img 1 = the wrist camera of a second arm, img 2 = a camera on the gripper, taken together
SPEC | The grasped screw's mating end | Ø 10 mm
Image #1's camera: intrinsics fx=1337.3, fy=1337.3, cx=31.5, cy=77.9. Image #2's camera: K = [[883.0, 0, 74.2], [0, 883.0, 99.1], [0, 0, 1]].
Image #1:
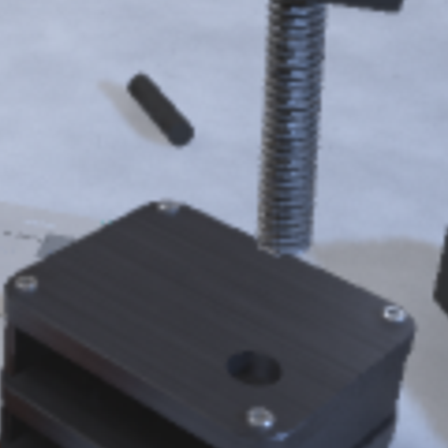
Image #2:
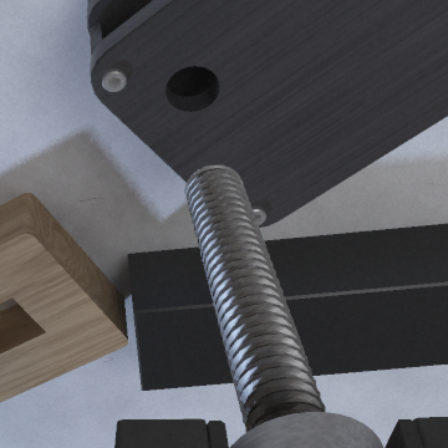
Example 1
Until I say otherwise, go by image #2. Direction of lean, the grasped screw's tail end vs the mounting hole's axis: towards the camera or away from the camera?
Towards
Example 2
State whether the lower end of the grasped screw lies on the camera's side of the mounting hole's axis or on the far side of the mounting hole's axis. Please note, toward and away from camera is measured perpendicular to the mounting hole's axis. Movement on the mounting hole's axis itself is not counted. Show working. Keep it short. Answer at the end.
Image #2: tip at [213, 187], mounting hole at [192, 89]
Image #1: tip at [283, 243], mounting hole at [254, 368]
Let g be the gap along the axis, d the offset away from image #2's camera, and s the offset to the right in image #2
s ≈ -0.5 mm
In image #2 it looks 16.8 mm out along the axis: 0.56 g + 0.83 d = 16.8
In image #1 it looks 22.4 mm out along the axis: 0.81 g + 0.32 d + 0.49 s = 22.4
Solving: g = 27.2 mm, d = 1.9 mm
Answer: Far side
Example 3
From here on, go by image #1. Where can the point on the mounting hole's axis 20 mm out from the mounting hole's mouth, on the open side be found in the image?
[267, 277]
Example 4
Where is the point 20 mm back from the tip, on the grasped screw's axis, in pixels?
[289, 142]
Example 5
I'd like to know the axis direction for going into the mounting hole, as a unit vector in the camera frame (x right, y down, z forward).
[-0.05, 0.91, 0.42]
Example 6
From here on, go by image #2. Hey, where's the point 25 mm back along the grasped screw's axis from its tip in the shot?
[244, 287]
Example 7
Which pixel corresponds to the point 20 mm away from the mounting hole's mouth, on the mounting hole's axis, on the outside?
[207, 151]
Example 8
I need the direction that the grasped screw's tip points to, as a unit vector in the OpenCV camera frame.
[-0.04, -0.49, 0.87]
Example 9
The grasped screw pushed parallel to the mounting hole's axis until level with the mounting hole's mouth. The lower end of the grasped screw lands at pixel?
[192, 98]
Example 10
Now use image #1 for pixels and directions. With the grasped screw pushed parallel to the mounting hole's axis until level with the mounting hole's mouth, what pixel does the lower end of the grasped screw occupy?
[265, 367]
